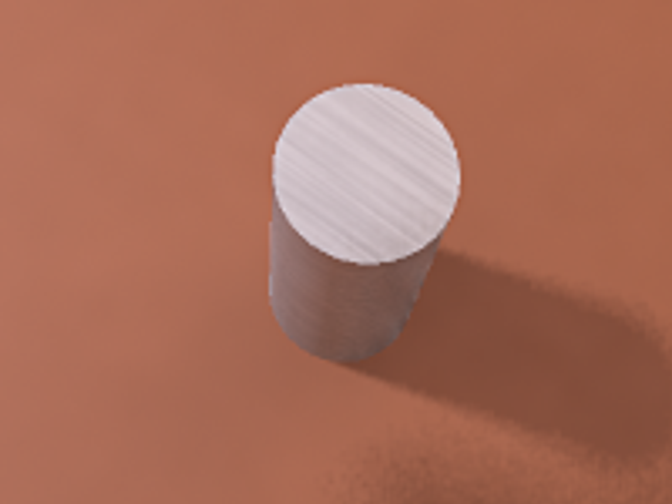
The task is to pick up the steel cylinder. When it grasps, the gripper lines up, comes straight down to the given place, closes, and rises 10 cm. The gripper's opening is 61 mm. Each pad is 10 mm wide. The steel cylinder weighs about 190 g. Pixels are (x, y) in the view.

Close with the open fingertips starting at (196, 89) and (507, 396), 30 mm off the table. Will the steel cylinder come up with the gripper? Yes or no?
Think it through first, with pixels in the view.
Way in: clear.
The fingers overlap it by 28 mm from their tips.
Width at the pads: 22 mm
Once gripped, the pads press on it head-on.
Weight: about 190 g
Center of mass: (352, 237), 1 mm horizontally from the middle of where it's gripped
The pads can hold that.
Answer: Yes
